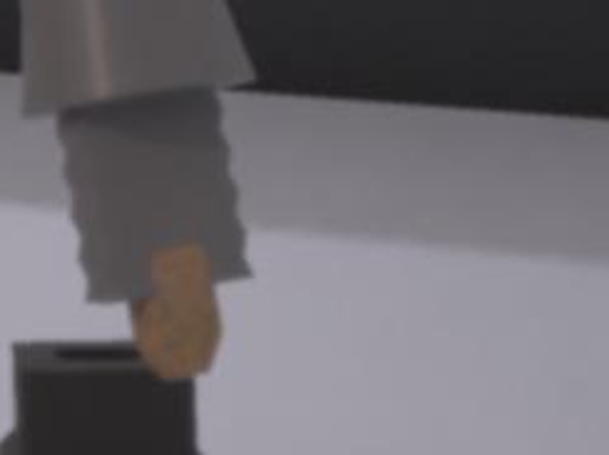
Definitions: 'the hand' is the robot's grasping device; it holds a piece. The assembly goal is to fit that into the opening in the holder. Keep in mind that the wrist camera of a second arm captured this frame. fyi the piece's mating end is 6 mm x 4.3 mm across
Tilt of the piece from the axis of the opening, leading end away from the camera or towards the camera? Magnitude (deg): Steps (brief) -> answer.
If it were straight, the piece would be seen about 78° from end-on
It's seen about 82° from end-on
Its back end leans 82 - 78 = 4° away from the camera, so its leading end points towards the camera
Answer: 4° towards
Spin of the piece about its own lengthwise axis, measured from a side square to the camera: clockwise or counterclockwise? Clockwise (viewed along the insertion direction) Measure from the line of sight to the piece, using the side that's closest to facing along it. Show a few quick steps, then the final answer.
Across its leading end, its midline runs from (164, 379) to (205, 370)
Square to the camera, that would run from (161, 377) to (209, 371)
So it's rolled about 29° counterclockwise
Answer: counterclockwise
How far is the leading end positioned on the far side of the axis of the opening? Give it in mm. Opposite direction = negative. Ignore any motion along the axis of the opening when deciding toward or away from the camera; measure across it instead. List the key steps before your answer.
Leading end at (185, 374), opening at (98, 354)
Gap along the axis ≈ 0.4 mm
Pushed straight in, it lands at (185, 380)
Its miss has a component of 25.4 px towards the camera
Scale that way ≈ 2.79 px/mm
Offset = 25.4 / 2.79 = 9.1 mm
Answer: -9.1
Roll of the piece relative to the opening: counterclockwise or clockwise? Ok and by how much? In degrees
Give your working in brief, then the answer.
Across its leading end, its midline runs from (164, 379) to (205, 370)
Matched to the opening, that would run from (161, 378) to (208, 371)
So it's rolled about 21° counterclockwise
Answer: 21° counterclockwise
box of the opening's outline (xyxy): [54, 347, 144, 361]
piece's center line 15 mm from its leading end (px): (147, 165)
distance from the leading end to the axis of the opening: 11.1 mm
